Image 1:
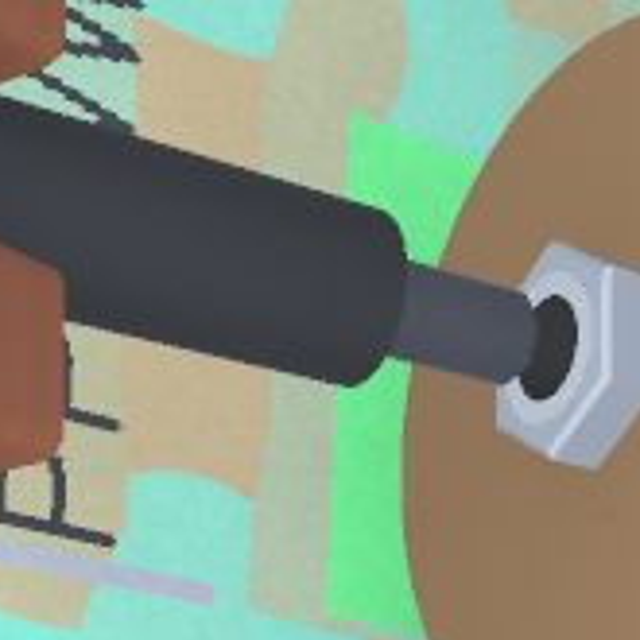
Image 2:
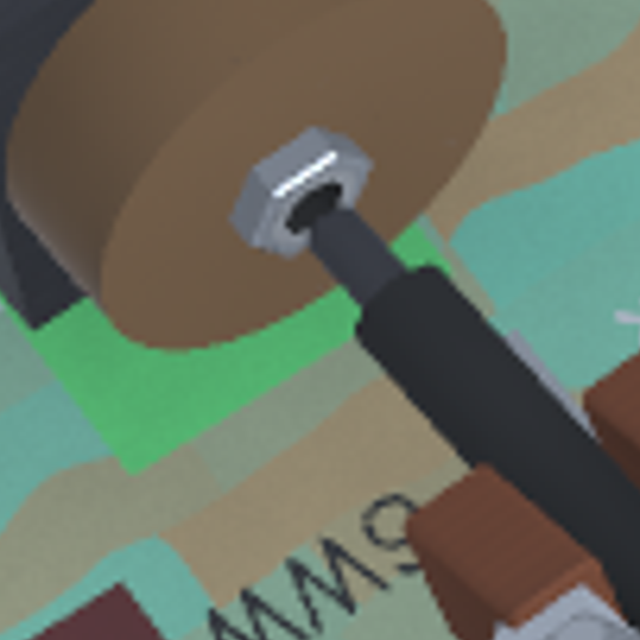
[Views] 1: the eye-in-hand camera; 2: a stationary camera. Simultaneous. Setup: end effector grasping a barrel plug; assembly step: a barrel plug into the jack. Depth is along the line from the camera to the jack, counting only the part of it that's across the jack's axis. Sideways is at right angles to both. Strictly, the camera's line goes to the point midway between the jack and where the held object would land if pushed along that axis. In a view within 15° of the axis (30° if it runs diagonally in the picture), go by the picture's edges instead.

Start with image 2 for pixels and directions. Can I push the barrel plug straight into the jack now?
Yes. It's lined up and straight, so guide it straight in.
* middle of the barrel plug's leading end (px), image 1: (518, 340)
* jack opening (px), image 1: (547, 348)
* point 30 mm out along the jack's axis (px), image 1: (78, 220)
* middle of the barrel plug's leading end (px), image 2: (326, 223)
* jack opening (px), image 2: (314, 207)
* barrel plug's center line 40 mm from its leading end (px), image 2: (597, 527)
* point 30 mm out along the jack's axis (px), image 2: (514, 434)
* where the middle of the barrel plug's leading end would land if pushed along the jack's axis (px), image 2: (313, 208)
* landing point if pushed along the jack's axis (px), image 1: (545, 348)
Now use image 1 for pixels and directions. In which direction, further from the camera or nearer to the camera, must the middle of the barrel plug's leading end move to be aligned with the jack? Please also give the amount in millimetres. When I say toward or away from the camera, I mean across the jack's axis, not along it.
nearer, 0.2 mm
